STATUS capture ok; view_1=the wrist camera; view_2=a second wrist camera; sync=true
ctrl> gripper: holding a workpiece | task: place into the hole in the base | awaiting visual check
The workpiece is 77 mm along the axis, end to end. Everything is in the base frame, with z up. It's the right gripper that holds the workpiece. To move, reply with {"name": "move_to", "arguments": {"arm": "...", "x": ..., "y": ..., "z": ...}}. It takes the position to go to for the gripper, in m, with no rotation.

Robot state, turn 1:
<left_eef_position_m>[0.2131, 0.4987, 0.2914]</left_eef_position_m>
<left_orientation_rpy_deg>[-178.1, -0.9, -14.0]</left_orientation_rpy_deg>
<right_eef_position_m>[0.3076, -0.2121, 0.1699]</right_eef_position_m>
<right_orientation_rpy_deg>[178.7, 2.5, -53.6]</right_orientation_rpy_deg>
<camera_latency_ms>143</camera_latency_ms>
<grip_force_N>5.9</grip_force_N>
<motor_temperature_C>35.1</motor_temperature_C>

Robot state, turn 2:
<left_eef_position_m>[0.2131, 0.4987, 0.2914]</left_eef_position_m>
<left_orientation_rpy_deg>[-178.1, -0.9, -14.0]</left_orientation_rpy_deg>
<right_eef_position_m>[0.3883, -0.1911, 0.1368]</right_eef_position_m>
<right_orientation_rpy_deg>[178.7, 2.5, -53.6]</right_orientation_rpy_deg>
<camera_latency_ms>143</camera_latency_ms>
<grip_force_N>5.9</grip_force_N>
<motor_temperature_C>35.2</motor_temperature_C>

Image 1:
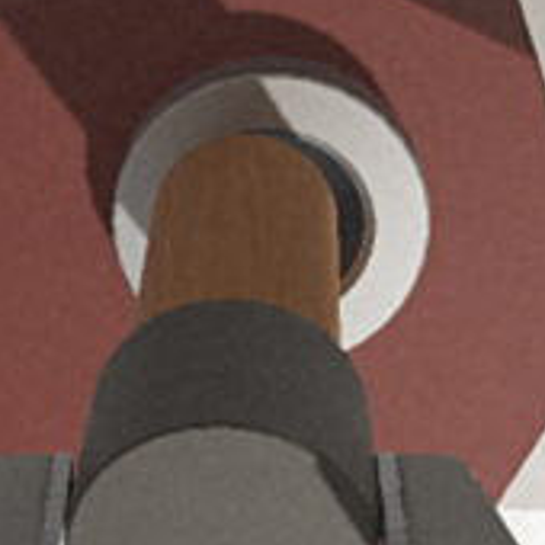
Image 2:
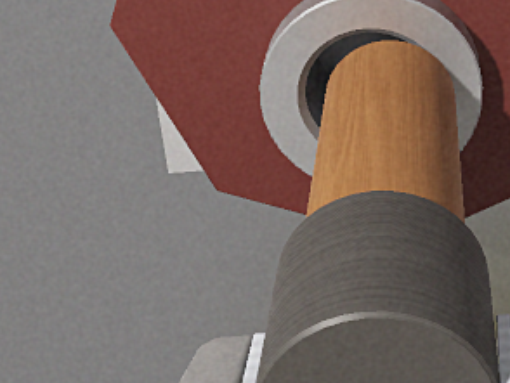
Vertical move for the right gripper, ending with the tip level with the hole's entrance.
{"name": "move_to", "arguments": {"arm": "right", "x": 0.3883, "y": -0.1911, "z": 0.1366}}
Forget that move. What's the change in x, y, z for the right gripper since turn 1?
[0.0807, 0.0210, -0.0331]
